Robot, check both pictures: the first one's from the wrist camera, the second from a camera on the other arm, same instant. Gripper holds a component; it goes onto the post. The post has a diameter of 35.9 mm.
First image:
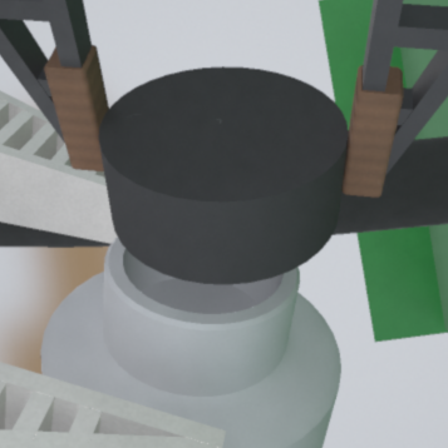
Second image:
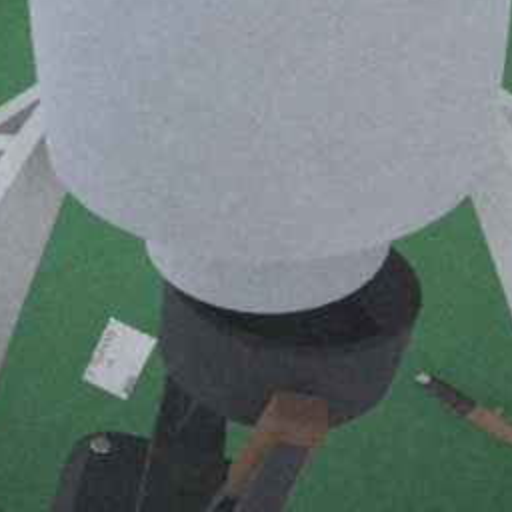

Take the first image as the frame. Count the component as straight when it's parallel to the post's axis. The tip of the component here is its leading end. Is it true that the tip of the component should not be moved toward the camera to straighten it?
No
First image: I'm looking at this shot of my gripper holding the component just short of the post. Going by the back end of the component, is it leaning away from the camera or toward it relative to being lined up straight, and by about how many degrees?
Toward the camera, 8°
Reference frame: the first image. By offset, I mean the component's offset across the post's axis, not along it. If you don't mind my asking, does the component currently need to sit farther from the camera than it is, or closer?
closer
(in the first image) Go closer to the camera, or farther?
Closer.
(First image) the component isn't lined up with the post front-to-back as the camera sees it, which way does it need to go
forward, toward the camera
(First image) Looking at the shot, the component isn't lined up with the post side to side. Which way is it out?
Right
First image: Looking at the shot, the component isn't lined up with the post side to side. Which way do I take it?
Left
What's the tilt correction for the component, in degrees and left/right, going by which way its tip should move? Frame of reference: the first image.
7° left
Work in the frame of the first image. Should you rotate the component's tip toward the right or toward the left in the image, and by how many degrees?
Toward the left, 7°
